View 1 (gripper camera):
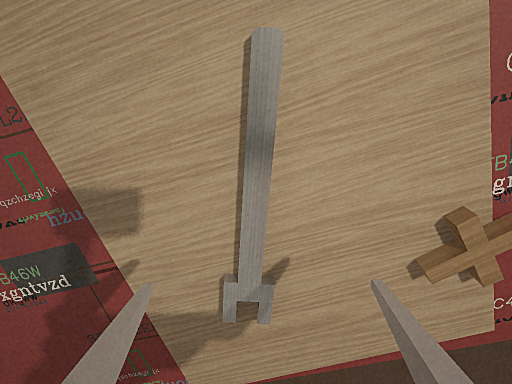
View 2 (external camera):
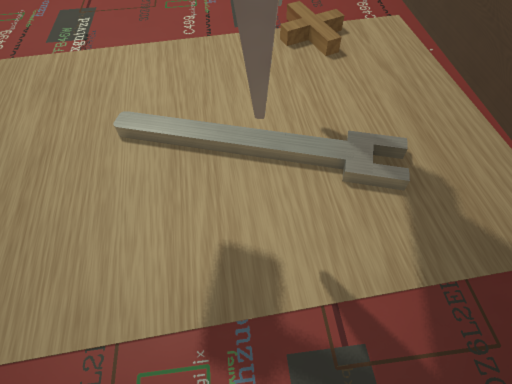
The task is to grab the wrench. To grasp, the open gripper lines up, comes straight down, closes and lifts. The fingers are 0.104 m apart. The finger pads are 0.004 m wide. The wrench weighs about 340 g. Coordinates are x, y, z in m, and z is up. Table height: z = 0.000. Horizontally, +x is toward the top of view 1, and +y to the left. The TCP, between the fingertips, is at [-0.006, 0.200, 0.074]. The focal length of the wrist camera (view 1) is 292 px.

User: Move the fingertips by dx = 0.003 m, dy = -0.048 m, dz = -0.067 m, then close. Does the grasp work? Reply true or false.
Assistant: false
